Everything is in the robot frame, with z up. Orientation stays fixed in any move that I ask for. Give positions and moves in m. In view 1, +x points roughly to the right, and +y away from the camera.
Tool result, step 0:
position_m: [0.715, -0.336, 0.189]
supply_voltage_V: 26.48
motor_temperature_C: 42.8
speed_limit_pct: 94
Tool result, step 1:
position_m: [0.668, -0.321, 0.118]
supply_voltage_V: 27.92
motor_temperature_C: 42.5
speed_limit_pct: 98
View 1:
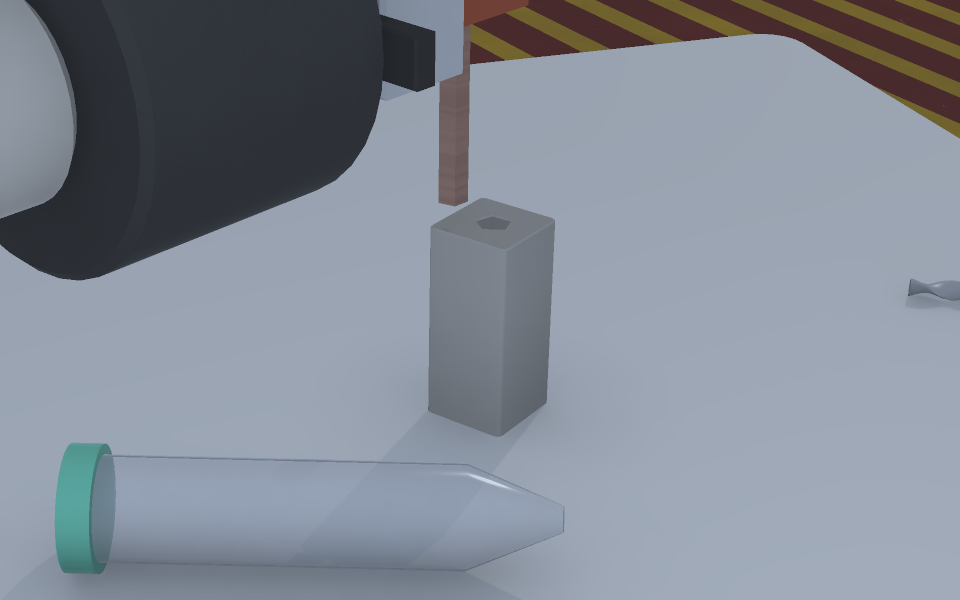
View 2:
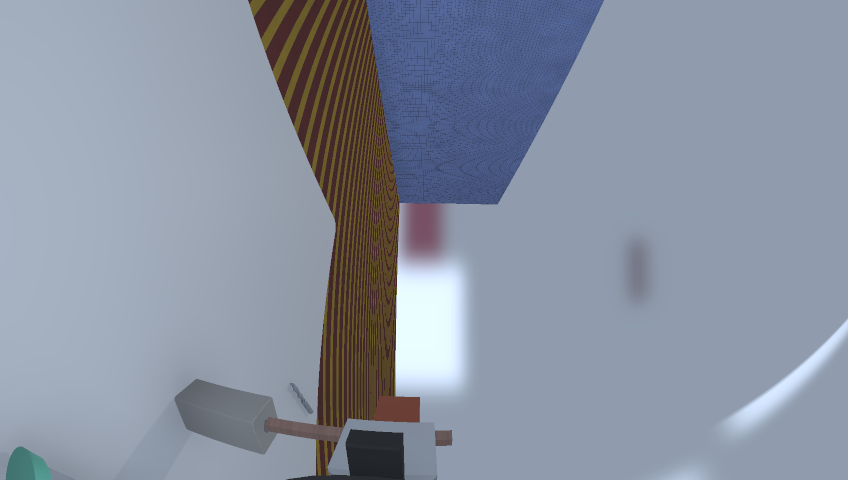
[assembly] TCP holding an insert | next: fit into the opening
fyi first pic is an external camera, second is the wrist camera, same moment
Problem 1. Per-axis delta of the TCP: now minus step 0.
[-0.047, 0.015, -0.071]
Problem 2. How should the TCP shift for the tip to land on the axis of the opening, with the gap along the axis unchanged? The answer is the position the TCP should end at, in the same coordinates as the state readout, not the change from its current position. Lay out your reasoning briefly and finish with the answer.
Now at [0.668, -0.321, 0.118]
Move by [0.010, 0.000, 0.000]
x: 0.668 + 0.010 = 0.678
y: -0.321 + 0.000 = -0.321
z: 0.118 + 0.000 = 0.118
Answer: [0.678, -0.321, 0.118]
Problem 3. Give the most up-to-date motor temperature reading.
42.5 C
